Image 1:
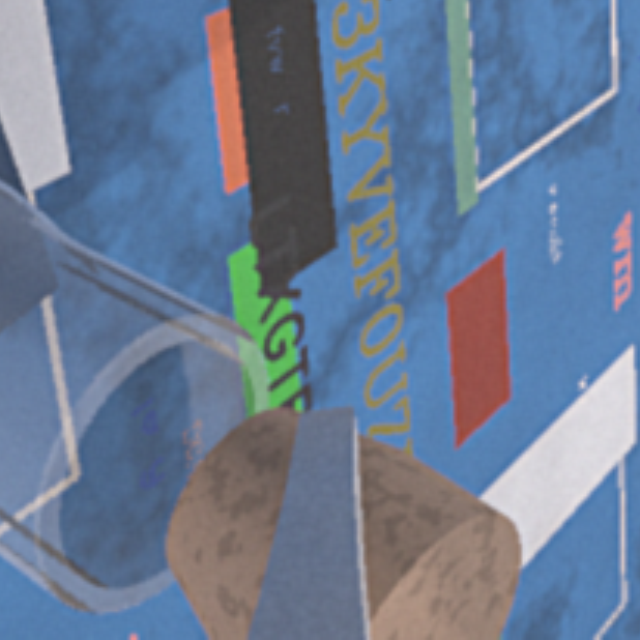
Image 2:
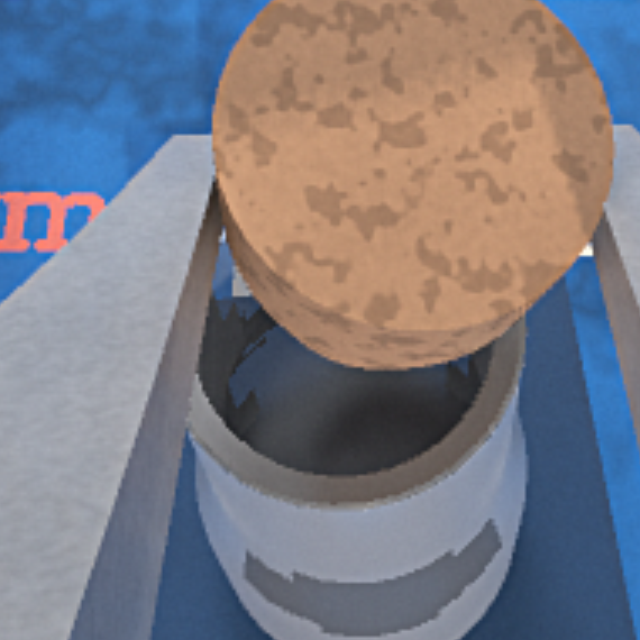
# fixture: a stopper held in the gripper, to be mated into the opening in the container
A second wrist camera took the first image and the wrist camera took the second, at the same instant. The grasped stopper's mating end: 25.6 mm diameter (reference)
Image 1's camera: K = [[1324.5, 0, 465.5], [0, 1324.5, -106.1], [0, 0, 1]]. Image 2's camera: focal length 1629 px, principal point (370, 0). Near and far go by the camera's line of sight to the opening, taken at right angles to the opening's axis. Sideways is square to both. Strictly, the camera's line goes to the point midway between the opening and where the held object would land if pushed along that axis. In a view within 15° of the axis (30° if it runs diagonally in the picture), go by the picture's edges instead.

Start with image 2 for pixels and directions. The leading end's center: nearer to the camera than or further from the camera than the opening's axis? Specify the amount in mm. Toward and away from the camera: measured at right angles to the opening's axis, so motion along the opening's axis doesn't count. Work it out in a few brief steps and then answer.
Image 2: leading end at (375, 250), opening at (342, 322)
Image 1: leading end at (242, 494), opening at (164, 461)
Let g be the gap along the axis, d the offset away from image 2's camera, and s the offset to the right in image 2
s ≈ 3.2 mm
In image 2 it looks 5.4 mm out along the axis: 0.32 g + 0.95 d - 0.03 s = 5.4
In image 1 it looks 8.7 mm out along the axis: 0.77 g + 0.3 d + 0.57 s = 8.7
Solving: g = 7.7 mm, d = 3.2 mm
=> 3.2 mm further
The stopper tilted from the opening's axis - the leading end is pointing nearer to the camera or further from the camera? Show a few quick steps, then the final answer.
Leading end at (375, 250)
20 mm back along its center line: (404, 163)
If it were straight, that would be at (368, 146)
The difference has a component of 19.9 px nearer to the camera
At about 12.98 px/mm, that's 19.9 / 12.98 = 1.5 mm
Its rear end leans asin(1.5 / 20) = 4° that way, so its leading end points further from the camera
=> Further
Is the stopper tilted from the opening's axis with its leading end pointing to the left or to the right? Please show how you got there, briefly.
Leading end at (375, 250)
20 mm back along its center line: (404, 163)
If it were straight, that would be at (368, 146)
The difference has a component of 34.1 px to the right
At about 14.2 px/mm, that's 34.1 / 14.2 = 2.4 mm
Its rear end leans asin(2.4 / 20) = 7° that way, so its leading end points to the left
=> Left
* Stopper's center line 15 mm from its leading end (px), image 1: (343, 580)
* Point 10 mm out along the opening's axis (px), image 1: (229, 502)
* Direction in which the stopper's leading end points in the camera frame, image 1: [-0.75, -0.28, 0.60]
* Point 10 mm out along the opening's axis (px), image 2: (337, 280)
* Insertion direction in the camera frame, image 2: [0.03, 0.50, 0.87]
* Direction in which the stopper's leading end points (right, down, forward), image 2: [-0.10, 0.44, 0.89]
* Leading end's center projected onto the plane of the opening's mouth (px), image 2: (377, 283)
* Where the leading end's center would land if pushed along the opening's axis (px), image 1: (192, 464)
